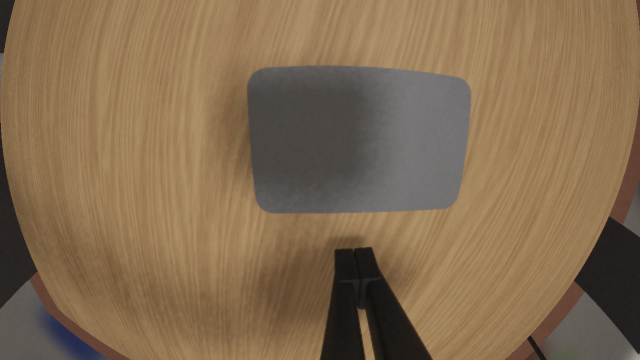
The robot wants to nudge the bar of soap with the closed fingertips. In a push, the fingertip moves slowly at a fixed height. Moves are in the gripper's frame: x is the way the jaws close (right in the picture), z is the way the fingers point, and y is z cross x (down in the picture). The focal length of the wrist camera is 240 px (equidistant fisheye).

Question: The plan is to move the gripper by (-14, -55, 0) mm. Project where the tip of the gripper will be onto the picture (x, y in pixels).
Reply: (319, 147)

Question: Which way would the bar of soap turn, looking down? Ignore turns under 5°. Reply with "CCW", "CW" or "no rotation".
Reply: CW
